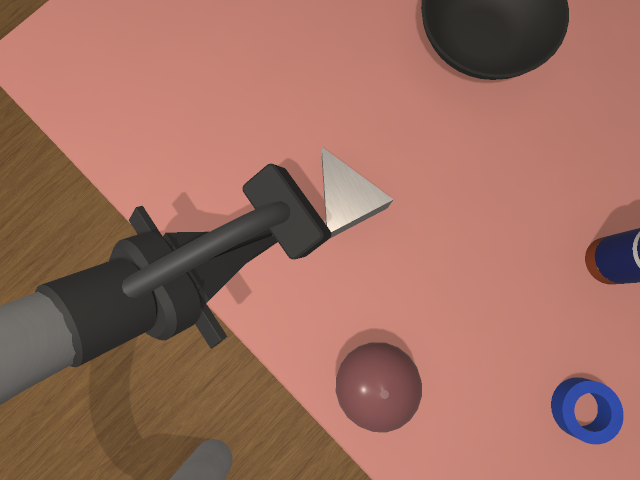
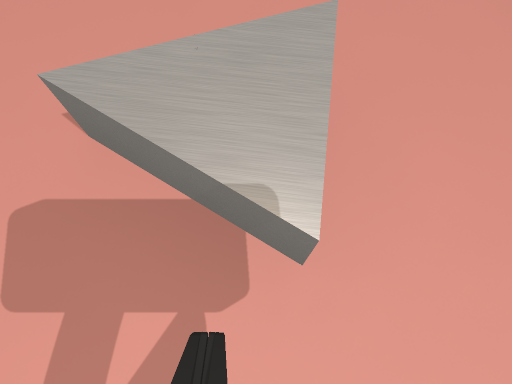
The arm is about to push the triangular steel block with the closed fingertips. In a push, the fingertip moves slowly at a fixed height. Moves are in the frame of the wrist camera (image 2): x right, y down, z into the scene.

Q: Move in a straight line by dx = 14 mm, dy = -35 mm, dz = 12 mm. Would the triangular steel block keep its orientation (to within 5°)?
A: No.
